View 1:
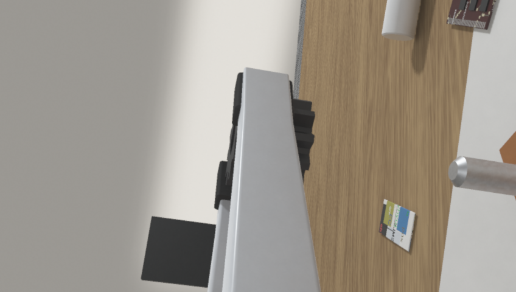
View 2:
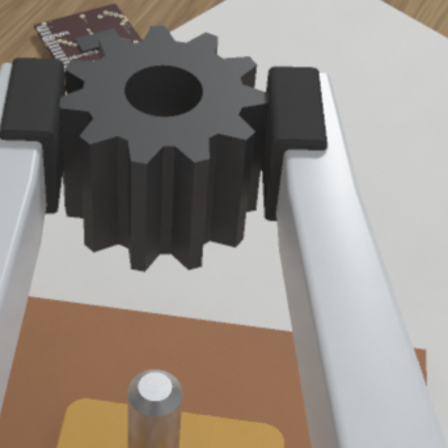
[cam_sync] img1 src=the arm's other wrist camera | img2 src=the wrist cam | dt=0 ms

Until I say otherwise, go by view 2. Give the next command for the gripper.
It's lined up and straight, so slide it straight on.
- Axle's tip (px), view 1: (453, 170)
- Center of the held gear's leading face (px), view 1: (302, 147)
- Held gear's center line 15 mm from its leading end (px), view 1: (255, 140)
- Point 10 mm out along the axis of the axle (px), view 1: (423, 166)
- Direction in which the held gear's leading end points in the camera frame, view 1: [0.98, 0.15, 0.12]
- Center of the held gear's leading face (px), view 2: (160, 198)
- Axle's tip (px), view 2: (155, 386)
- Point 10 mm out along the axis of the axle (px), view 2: (156, 354)
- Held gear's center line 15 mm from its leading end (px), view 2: (162, 127)
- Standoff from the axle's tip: 0.0503 m
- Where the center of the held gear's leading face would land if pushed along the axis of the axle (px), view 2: (155, 387)
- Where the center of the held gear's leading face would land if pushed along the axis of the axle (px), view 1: (453, 170)
